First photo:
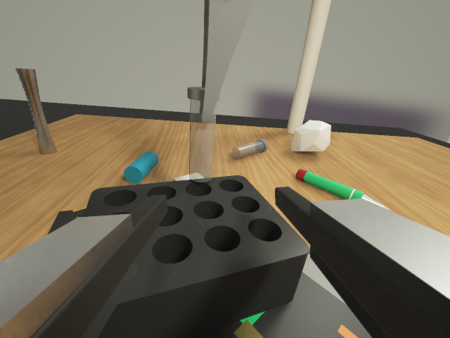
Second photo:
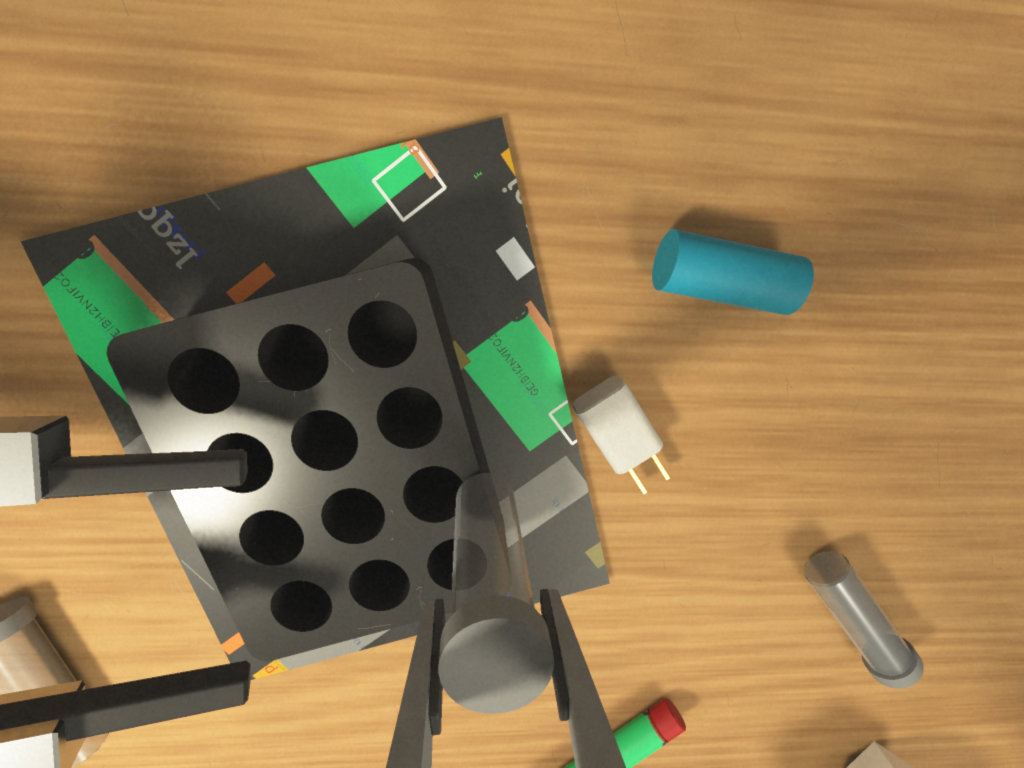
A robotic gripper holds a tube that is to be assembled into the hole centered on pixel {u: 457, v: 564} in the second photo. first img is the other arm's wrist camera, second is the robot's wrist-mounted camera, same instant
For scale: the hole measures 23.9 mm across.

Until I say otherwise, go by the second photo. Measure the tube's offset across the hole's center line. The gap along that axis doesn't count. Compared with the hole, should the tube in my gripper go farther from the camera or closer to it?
It should go farther from the camera.
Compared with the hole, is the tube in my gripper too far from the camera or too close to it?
It's too close to the camera.
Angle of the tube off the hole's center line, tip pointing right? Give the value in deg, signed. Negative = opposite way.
0
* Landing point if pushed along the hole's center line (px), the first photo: x=200, y=178
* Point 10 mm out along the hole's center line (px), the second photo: x=456, y=580
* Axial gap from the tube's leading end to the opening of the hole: 1 mm
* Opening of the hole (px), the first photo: x=231, y=185
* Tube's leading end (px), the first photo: x=200, y=177
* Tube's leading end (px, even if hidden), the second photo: x=485, y=498
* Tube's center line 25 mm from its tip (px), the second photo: x=487, y=533
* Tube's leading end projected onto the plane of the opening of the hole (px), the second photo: x=485, y=497
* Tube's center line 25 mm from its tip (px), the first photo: x=201, y=154
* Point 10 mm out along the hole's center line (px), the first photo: x=232, y=176
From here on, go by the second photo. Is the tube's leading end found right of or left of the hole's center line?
Right
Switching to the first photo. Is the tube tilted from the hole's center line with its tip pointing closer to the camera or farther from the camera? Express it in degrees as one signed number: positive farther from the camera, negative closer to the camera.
0
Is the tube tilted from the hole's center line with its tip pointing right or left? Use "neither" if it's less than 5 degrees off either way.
neither
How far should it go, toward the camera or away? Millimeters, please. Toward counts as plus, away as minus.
+8 mm
